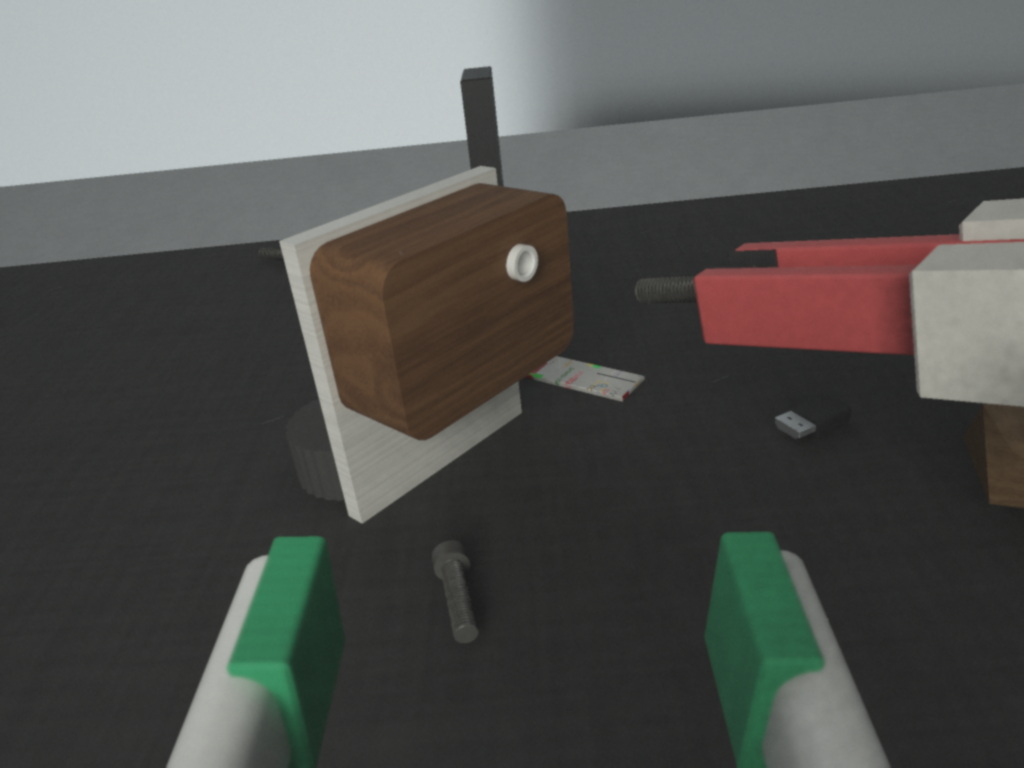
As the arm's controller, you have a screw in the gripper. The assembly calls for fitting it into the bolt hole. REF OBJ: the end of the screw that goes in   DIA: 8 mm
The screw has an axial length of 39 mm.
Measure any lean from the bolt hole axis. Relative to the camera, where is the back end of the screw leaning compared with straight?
Toward the camera
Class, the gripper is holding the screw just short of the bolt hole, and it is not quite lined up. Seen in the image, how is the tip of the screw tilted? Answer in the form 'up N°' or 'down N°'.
down 12°
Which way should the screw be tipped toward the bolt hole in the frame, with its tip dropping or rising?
rising
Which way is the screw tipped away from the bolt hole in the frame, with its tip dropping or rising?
dropping
